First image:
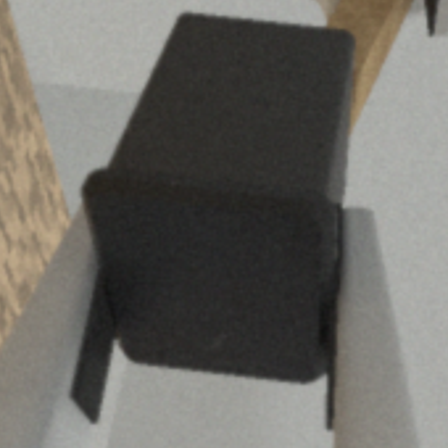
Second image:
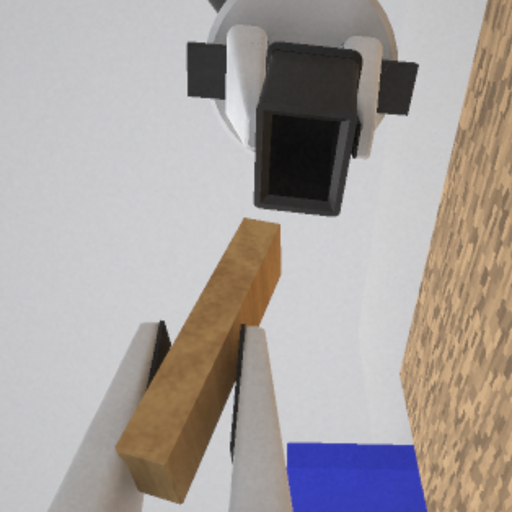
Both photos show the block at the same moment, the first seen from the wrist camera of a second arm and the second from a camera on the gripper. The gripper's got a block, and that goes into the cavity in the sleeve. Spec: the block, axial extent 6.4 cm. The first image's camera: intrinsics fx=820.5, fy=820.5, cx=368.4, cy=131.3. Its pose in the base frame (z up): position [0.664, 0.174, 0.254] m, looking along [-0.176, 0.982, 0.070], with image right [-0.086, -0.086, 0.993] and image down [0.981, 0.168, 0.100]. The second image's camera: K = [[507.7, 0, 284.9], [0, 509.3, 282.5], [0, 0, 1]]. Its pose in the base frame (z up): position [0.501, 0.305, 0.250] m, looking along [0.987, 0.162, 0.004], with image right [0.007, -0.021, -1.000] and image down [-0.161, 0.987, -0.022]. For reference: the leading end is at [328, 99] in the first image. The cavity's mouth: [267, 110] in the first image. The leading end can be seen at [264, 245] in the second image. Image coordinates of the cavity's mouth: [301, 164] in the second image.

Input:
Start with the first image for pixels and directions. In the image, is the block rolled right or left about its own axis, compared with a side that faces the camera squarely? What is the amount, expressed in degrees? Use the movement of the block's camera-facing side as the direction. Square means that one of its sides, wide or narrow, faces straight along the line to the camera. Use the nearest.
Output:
Left, 14.0°

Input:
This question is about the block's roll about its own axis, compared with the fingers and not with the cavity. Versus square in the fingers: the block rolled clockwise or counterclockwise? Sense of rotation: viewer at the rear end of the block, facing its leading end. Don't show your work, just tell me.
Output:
Counterclockwise

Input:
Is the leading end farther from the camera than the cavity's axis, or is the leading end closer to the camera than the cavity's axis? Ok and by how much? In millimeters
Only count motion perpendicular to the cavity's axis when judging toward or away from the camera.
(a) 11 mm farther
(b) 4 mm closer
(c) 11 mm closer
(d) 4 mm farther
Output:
a

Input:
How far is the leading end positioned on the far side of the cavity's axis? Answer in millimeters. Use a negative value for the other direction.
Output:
11

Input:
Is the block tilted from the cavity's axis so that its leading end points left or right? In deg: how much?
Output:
Left, 10.8°

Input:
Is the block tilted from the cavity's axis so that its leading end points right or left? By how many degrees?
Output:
Left, 10.8°

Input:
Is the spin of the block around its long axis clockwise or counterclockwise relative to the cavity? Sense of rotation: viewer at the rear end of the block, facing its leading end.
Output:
Counterclockwise

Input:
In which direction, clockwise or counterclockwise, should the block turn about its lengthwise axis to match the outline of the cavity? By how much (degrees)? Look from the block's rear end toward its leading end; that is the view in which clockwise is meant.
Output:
Clockwise, 5.0°
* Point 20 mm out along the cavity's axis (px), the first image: [289, 33]
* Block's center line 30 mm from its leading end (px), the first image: [375, 10]
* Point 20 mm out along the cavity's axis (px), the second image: [295, 212]
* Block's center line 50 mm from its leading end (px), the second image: [183, 410]
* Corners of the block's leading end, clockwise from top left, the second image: [246, 218], [279, 223], [280, 271], [250, 265]
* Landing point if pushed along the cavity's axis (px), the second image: [272, 200]
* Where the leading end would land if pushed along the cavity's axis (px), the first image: [313, 175]

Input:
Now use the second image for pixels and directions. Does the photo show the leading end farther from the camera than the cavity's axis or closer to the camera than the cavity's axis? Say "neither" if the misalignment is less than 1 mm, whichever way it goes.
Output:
Farther
